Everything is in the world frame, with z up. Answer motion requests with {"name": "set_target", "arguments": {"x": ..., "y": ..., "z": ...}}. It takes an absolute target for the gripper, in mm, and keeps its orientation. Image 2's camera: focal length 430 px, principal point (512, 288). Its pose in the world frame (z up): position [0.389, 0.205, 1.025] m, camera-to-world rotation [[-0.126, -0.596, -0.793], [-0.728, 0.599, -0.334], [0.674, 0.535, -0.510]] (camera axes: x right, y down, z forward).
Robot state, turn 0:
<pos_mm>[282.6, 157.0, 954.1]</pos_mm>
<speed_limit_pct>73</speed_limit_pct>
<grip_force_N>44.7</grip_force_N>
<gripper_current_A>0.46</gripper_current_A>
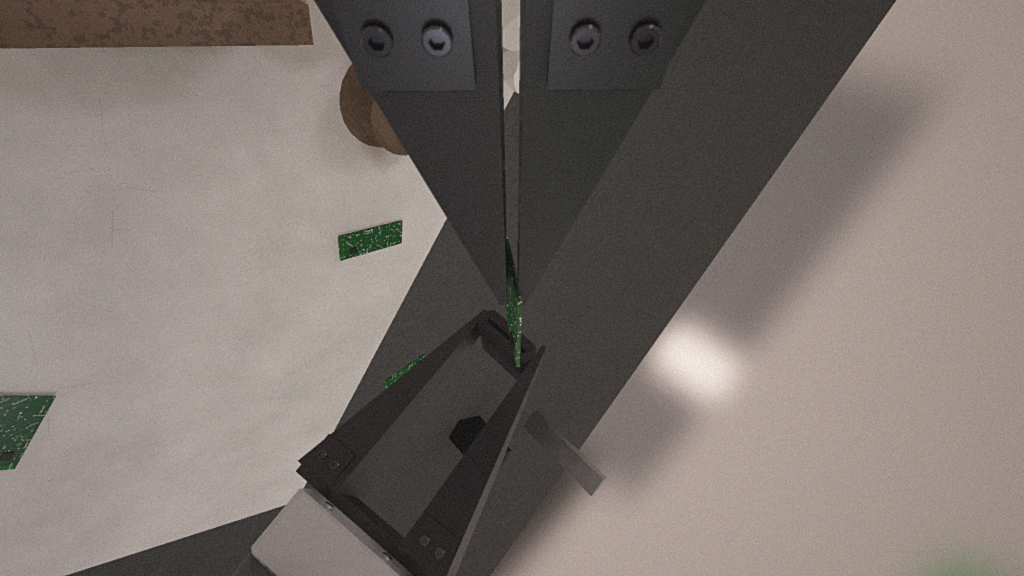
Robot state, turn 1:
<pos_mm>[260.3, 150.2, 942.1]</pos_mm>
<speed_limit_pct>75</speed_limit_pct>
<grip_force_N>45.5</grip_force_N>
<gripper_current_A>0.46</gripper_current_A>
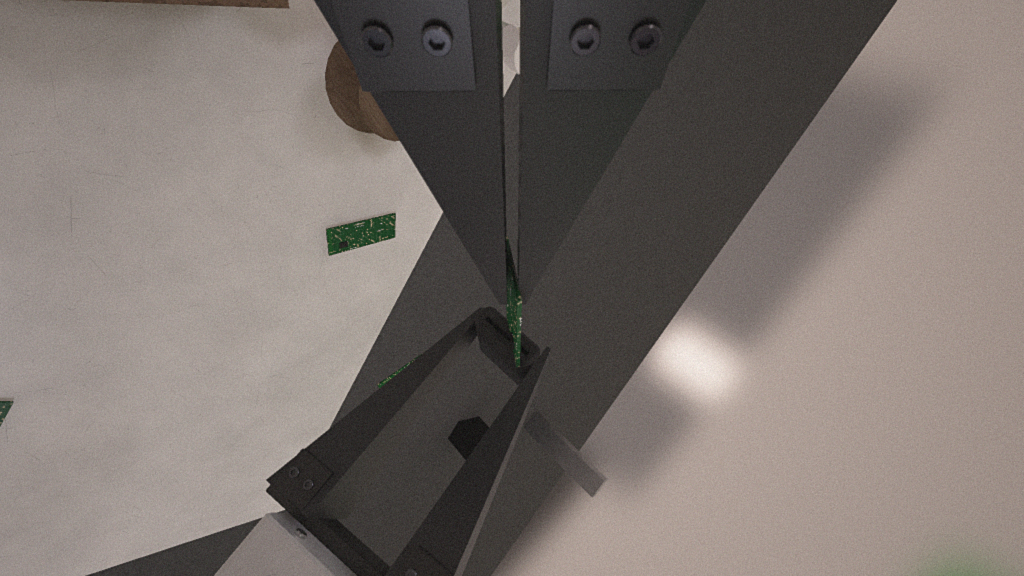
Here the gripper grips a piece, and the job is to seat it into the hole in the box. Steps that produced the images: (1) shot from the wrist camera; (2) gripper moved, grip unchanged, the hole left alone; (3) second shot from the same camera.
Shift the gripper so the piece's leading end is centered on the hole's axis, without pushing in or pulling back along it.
{"name": "set_target", "arguments": {"x": 261.1, "y": 150.5, "z": 937.8}}

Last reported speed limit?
75%
